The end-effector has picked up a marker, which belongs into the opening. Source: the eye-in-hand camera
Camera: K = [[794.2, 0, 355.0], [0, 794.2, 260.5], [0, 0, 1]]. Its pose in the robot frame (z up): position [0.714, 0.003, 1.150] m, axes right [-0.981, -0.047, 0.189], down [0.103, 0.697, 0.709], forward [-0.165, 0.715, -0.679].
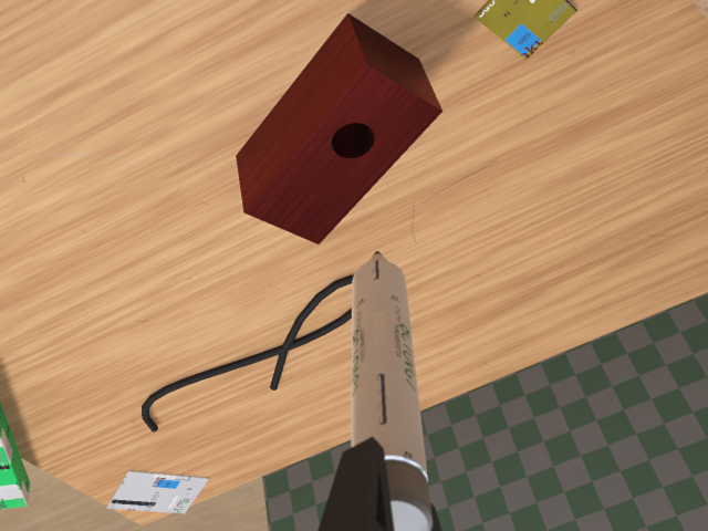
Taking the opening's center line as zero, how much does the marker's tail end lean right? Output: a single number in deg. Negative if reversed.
-6

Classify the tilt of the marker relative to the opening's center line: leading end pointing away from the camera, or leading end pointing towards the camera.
away

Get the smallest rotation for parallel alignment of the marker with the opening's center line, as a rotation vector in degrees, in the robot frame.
[-17, -11, 0]

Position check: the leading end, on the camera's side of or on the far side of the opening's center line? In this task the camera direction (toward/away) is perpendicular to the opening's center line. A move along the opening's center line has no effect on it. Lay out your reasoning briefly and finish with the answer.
Leading end at (377, 253), opening at (353, 140)
Gap along the axis ≈ 74.3 mm
Pushed straight in, it lands at (338, 121)
Its miss has a component of 23.1 px towards the camera
Scale that way ≈ 1.99 px/mm
Offset = 23.1 / 1.99 = 11.6 mm
Final answer: camera's side

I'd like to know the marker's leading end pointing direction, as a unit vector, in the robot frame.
[-0.19, 0.29, -0.94]

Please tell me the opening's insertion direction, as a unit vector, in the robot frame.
[0.00, 0.00, -1.00]

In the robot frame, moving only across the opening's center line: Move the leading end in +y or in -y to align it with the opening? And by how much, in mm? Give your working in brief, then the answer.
Move right ≈ 3.3 mm, along [-0.96, -0.27, 0.00]
Move away from the camera ≈ 11.6 mm, along [-0.27, 0.96, 0.00]
y: 3.3 × -0.27 + 11.6 × 0.96 = 10.2 mm
Final answer: +y, 10.2 mm

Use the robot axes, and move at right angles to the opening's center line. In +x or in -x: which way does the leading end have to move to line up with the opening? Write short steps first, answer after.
Move right ≈ 3.3 mm, along [-0.96, -0.27, 0.00]
Move away from the camera ≈ 11.6 mm, along [-0.27, 0.96, 0.00]
x: 3.3 × -0.96 + 11.6 × -0.27 = -6.3 mm
Final answer: -x

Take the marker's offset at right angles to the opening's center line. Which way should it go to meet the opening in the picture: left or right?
Right

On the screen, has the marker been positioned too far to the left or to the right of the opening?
It has been positioned too far to the left.
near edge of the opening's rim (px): (348, 124)
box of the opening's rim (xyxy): [331, 123, 374, 158]
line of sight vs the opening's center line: 39°
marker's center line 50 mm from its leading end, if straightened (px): (413, 374)
